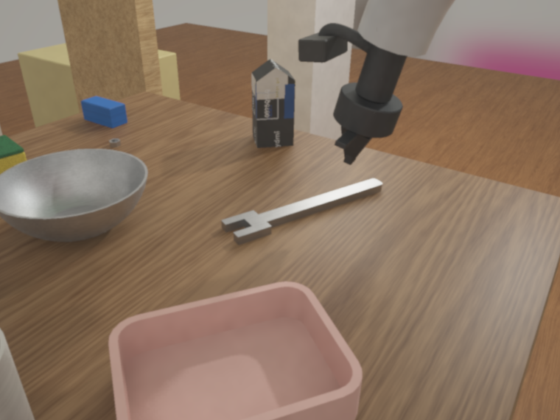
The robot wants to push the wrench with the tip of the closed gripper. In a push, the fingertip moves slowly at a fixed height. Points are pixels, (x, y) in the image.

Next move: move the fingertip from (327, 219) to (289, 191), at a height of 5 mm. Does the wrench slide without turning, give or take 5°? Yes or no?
No
